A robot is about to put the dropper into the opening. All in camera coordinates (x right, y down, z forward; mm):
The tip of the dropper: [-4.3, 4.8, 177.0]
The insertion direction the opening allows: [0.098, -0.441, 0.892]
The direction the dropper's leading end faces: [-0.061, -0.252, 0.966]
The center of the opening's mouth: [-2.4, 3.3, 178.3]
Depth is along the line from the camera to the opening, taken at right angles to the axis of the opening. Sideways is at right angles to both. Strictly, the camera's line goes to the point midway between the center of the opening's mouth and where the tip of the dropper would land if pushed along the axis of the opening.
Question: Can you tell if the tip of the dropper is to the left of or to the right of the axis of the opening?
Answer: Left
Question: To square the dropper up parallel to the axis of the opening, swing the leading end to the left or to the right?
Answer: Right
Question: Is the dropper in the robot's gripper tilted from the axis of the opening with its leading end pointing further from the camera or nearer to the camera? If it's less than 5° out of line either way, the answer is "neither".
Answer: Further
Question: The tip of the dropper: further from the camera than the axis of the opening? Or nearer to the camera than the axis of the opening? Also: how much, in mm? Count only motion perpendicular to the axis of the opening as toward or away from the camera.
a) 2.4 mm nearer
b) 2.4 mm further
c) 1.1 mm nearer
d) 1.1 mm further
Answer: d
